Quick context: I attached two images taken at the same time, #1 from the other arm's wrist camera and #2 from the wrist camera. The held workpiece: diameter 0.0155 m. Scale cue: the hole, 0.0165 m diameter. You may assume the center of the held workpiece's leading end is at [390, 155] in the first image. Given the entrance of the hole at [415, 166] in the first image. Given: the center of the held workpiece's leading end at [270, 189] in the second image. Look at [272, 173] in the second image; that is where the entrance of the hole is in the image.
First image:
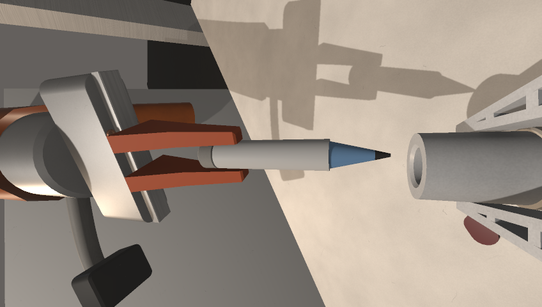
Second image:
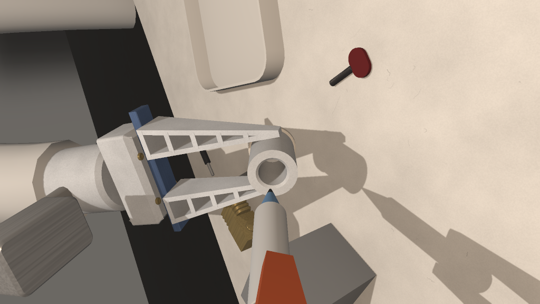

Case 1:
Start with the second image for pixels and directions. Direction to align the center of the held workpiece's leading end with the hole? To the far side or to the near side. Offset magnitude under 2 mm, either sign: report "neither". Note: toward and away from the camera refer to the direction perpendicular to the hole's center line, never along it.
Near side
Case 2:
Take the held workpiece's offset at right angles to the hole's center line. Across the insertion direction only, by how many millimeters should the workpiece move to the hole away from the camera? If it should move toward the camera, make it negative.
-5.1 mm
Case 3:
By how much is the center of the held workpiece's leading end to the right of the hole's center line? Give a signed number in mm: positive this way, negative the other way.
-1.4
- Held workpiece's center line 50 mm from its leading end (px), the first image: [282, 154]
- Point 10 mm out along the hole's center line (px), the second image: [272, 181]
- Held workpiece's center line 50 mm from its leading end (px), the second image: [270, 245]
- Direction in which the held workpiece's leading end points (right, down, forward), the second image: [0.00, -0.37, 0.93]
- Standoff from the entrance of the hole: 10.3 mm
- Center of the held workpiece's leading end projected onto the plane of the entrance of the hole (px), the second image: [270, 181]
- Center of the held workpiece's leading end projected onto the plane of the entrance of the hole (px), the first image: [416, 155]
